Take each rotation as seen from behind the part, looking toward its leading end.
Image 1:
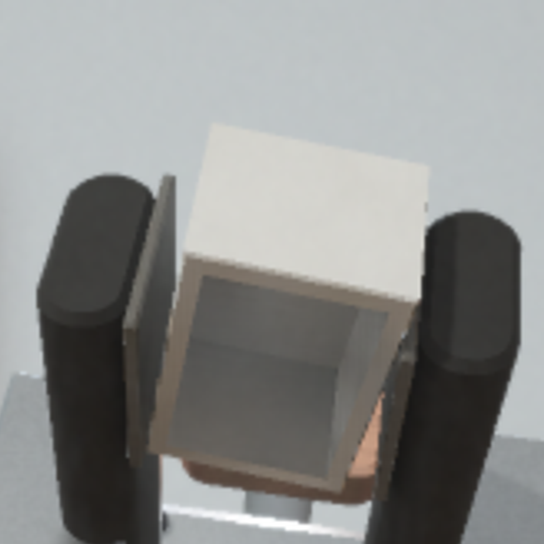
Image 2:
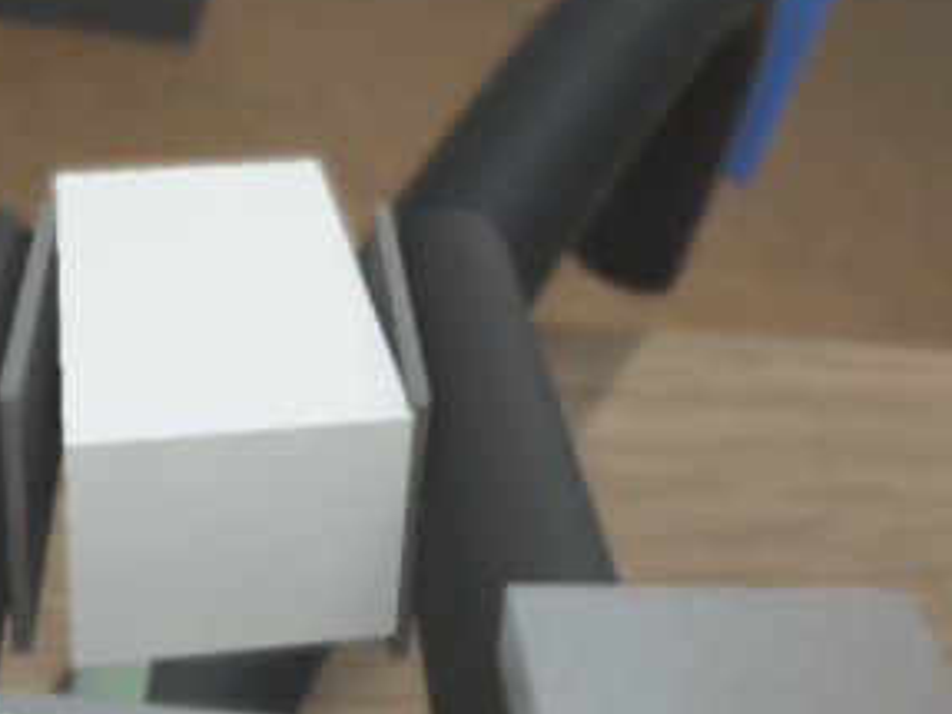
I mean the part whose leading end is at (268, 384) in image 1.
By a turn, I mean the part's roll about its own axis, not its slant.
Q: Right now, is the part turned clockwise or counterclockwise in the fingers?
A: counterclockwise
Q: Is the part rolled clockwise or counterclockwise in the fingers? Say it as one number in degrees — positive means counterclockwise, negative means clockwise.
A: +8
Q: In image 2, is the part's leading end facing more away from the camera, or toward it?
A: away
